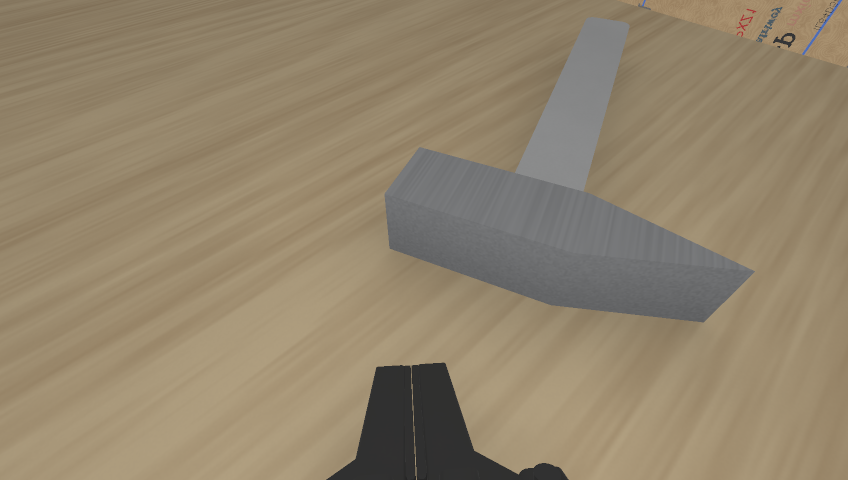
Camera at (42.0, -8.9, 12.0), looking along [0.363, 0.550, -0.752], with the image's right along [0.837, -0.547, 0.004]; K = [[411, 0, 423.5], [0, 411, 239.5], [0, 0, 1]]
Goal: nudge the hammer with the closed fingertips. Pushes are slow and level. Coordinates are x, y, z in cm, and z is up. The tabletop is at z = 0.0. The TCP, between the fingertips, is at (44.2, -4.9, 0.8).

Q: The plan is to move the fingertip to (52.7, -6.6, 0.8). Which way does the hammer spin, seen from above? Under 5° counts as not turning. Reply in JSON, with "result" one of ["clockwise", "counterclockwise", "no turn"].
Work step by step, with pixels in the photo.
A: The push goes from (411, 383) to (655, 286).
In the photo, it goes mostly right.
The center of mass is at (526, 217). Projected to the push's height, it's at (523, 227).
The push's line passes below the center of mass.
Pushing right, below the center of mass, turns it counterclockwise.
Answer: {"result": "counterclockwise"}

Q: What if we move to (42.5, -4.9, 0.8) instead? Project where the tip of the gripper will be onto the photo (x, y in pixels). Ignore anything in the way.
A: (358, 416)
